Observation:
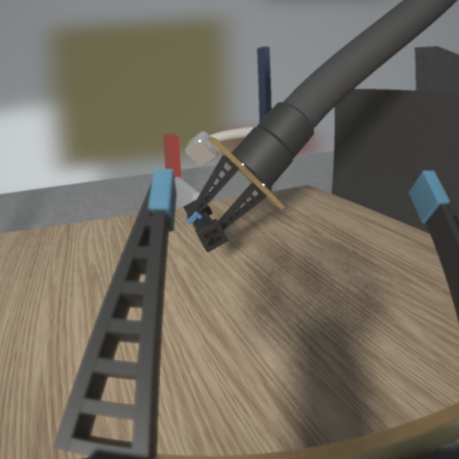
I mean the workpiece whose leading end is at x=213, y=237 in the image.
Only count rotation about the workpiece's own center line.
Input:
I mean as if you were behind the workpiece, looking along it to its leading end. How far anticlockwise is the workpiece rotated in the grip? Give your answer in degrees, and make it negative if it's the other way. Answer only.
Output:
21
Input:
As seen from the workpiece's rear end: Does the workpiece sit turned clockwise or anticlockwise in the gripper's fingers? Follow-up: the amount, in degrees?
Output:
anticlockwise, 21 degrees
